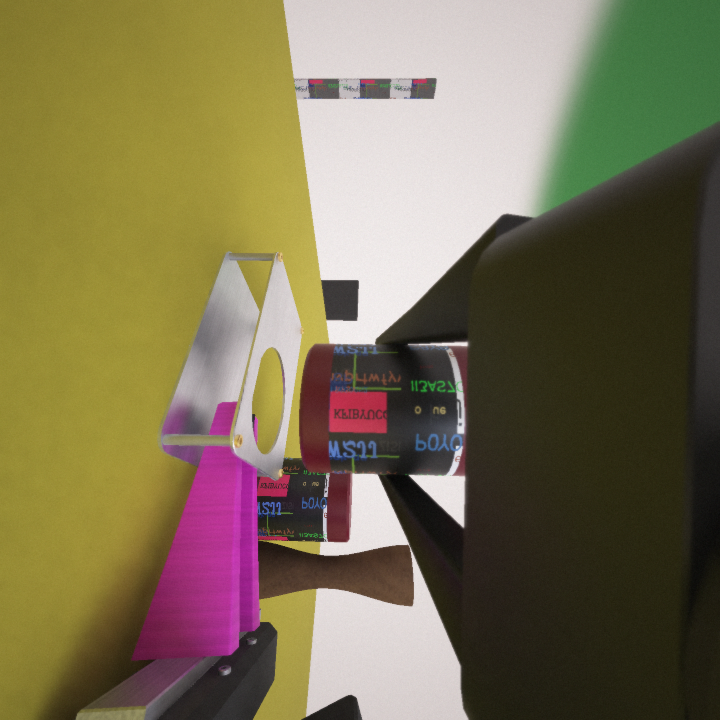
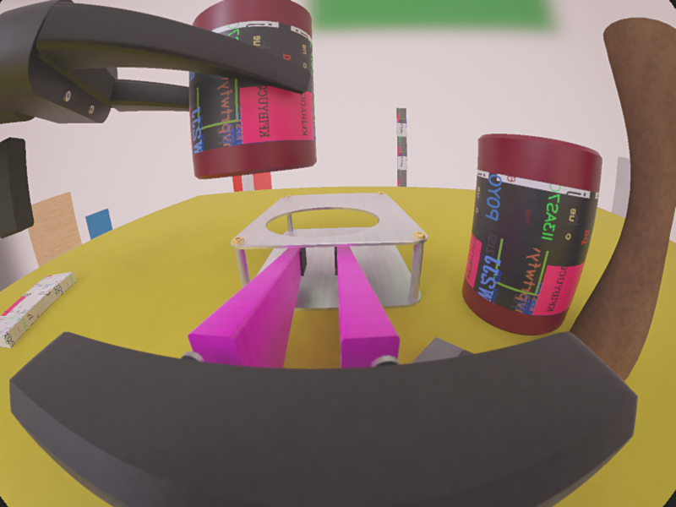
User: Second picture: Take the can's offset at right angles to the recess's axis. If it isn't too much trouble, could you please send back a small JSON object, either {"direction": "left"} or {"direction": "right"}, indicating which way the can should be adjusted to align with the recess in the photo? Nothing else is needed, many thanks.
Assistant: {"direction": "right"}
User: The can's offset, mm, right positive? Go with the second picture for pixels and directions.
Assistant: -35.2 mm
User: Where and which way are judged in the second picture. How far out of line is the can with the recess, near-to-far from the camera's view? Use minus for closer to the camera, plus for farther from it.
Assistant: -9.5 mm
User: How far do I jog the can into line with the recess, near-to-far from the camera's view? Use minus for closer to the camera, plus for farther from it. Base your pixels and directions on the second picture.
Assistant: +9.5 mm
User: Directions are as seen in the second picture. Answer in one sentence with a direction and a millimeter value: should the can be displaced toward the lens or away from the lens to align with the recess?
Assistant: It should be displaced 9.5 mm away from the lens.
